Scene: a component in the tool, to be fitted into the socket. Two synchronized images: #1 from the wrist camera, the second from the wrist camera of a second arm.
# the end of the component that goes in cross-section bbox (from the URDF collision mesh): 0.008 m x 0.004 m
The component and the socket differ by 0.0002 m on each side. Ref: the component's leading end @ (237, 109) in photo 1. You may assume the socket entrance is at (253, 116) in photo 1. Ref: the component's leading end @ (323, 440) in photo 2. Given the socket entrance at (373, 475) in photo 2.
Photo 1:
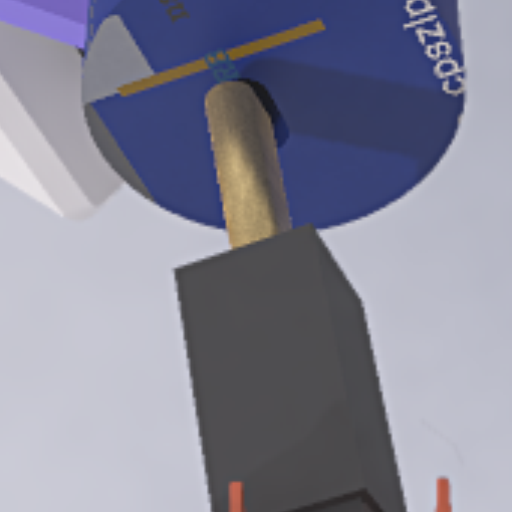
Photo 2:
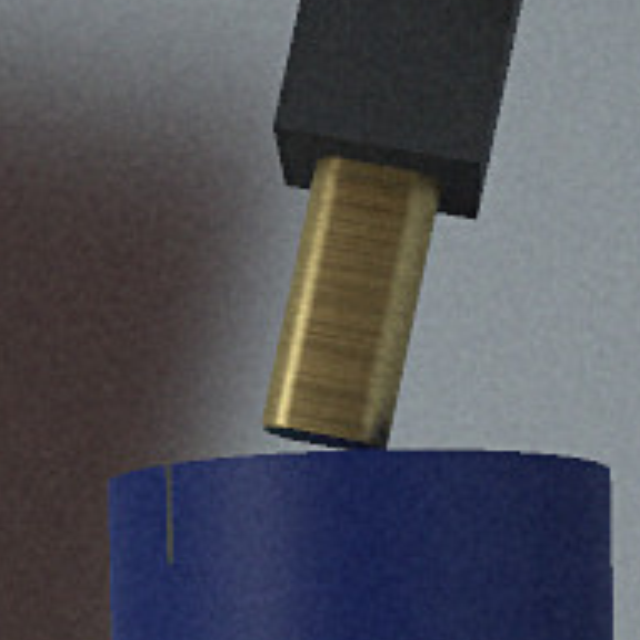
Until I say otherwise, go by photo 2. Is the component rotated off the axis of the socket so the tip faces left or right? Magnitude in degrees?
Left, 13°
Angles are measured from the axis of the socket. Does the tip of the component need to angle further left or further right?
Further right
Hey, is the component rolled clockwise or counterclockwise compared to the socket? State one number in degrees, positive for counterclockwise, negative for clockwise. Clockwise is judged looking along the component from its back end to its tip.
-2
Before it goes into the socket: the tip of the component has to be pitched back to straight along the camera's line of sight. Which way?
Away from the lens
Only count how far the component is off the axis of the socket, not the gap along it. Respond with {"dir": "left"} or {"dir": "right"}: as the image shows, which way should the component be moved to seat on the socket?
{"dir": "right"}
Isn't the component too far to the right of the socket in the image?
No
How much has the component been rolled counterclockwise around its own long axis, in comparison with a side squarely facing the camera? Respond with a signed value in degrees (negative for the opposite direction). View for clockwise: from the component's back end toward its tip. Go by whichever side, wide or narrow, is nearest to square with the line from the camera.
-5
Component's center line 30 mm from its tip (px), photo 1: (298, 435)
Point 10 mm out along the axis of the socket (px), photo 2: (369, 313)
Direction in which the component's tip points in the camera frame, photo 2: [-0.20, 0.98, -0.05]
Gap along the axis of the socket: 2.3 mm
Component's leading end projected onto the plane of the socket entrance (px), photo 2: (323, 476)
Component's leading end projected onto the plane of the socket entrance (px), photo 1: (238, 90)
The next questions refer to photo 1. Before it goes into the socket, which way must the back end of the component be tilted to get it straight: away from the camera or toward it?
The back end must be tilted 10° toward the camera.
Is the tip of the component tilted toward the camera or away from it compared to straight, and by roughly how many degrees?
Toward the camera, 10°
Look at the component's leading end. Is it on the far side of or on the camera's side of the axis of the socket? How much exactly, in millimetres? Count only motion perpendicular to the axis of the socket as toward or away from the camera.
Camera's side, 2.8 mm
